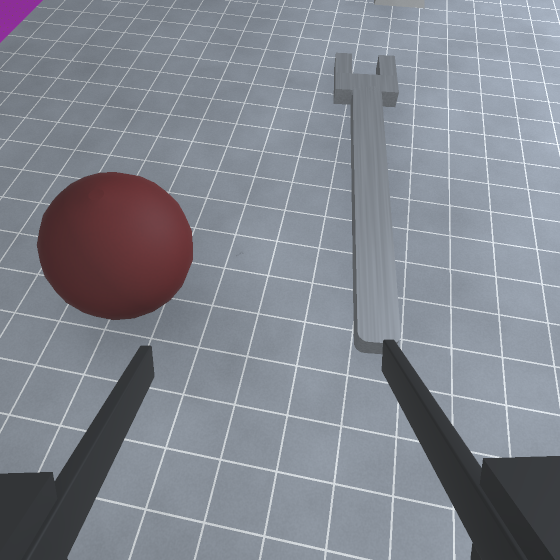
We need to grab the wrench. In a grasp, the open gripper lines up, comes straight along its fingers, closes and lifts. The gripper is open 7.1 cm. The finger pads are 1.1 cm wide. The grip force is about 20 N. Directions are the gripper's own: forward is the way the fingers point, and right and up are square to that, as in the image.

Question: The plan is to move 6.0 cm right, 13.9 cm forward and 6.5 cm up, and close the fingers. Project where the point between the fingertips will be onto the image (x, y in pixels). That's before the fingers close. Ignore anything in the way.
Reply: (370, 143)

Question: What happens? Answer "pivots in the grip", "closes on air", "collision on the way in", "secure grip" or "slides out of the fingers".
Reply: secure grip

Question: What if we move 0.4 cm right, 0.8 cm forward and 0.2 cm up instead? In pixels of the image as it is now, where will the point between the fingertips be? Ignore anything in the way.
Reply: (280, 340)

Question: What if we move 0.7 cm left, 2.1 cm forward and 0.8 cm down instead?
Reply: (248, 352)

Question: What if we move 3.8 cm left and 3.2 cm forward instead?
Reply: (166, 323)
